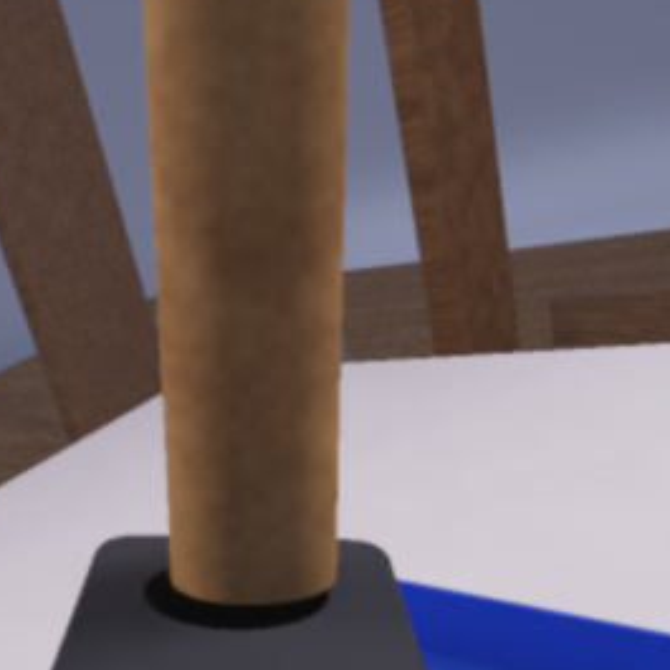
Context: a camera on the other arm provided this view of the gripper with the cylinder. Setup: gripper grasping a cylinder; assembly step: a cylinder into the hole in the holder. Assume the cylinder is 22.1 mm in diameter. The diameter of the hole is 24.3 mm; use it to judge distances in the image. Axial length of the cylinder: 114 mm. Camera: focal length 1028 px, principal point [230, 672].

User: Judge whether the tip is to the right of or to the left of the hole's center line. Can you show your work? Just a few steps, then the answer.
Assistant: Tip at [253, 575], hole at [235, 590]
Gap along the axis ≈ 0.8 mm
Pushed straight in, it lands at [253, 581]
Its miss has a component of 17.4 px right
Scale that way ≈ 7.54 px/mm
Offset = 17.4 / 7.54 = 2.3 mm
=> Right
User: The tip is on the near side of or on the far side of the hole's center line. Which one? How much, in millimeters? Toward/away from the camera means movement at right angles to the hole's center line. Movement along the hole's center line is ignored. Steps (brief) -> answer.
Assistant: Tip at [253, 575], hole at [235, 590]
Gap along the axis ≈ 0.8 mm
Pushed straight in, it lands at [253, 581]
Its miss has a component of 10.1 px to the far side
Scale that way ≈ 2.94 px/mm
Offset = 10.1 / 2.94 = 3.4 mm
=> 3.4 mm to the far side
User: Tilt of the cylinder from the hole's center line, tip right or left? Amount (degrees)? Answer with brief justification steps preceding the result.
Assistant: Tip at [253, 575]
50 mm back along its center line: [247, 157]
If it were straight, that would be at [265, 157]
The difference has a component of 17.9 px left
At about 8.91 px/mm, that's 17.9 / 8.91 = 2.0 mm
Its tail end leans asin(2.0 / 50) = 2° that way, so its tip points right
=> 2° right
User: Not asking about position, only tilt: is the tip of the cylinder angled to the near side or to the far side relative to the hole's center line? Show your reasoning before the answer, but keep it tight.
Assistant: If it were straight, the cylinder would be seen about 68° from end-on
It's seen about 71° from end-on
Its tail end leans 71 - 68 = 3° to the far side, so its tip points to the near side
=> Near side
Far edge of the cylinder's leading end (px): [253, 550]
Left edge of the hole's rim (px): [143, 588]
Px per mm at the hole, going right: 7.6
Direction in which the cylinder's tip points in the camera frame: [0.02, 0.91, 0.42]
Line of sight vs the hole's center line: 67°
